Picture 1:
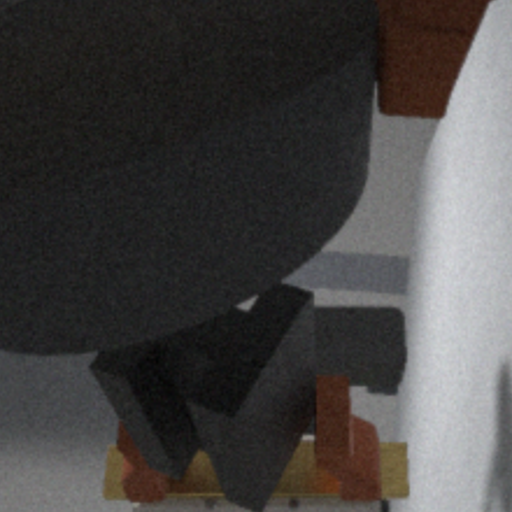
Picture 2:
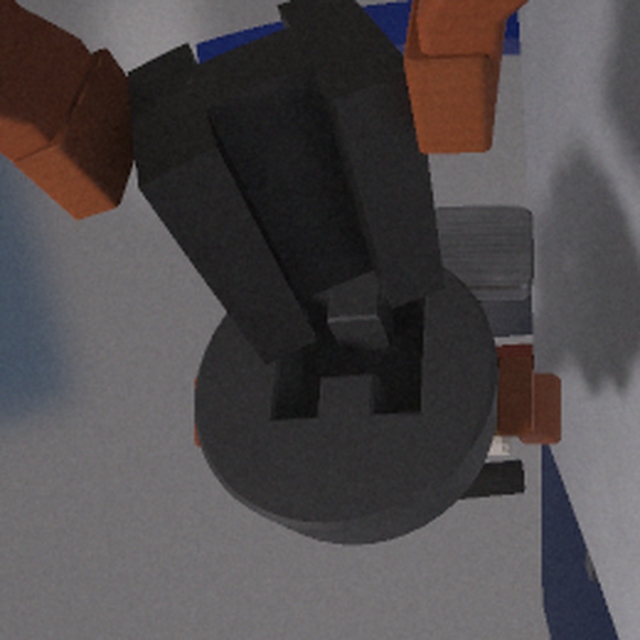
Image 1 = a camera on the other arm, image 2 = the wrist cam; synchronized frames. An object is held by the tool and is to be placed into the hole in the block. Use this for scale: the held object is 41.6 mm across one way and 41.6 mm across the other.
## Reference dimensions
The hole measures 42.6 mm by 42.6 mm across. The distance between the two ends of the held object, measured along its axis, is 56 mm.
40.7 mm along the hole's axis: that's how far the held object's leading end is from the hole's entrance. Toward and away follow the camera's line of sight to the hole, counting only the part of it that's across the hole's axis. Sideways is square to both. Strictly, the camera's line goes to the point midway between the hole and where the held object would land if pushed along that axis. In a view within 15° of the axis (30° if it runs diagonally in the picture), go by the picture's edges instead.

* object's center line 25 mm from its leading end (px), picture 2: (297, 186)
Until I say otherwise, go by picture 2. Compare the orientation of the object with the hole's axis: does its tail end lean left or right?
right
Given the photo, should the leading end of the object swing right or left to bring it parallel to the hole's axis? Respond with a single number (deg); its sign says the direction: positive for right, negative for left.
2
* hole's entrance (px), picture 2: (349, 345)
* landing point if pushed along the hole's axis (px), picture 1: (162, 202)
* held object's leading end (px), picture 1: (200, 325)
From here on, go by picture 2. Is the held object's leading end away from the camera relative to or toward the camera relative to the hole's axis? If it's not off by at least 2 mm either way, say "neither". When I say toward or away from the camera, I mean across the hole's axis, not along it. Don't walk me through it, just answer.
neither
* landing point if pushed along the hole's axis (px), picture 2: (363, 337)
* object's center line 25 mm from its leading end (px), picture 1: (217, 383)
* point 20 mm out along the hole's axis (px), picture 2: (332, 312)
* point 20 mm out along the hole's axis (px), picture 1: (168, 262)
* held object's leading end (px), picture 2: (327, 260)
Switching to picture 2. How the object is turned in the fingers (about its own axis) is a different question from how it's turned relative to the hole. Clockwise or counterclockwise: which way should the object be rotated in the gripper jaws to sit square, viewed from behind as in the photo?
Clockwise
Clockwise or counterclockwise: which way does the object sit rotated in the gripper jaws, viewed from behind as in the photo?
Counterclockwise
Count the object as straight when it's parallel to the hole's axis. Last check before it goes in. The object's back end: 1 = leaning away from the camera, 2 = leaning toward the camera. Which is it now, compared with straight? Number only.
1
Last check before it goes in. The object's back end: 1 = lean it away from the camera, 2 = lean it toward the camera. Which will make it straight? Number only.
2
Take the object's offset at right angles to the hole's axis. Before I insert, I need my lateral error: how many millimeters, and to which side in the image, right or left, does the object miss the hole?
4.5 mm, right
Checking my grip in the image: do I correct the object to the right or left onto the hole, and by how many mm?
Left, 4.5 mm
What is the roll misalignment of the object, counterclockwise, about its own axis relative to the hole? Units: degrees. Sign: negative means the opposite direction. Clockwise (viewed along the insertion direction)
24
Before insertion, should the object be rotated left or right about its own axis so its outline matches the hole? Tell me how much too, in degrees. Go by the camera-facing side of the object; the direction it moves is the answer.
24 degrees left
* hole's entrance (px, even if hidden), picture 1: (145, 195)
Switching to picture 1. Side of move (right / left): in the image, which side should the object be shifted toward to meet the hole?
Left
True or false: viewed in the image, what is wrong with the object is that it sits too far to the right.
True
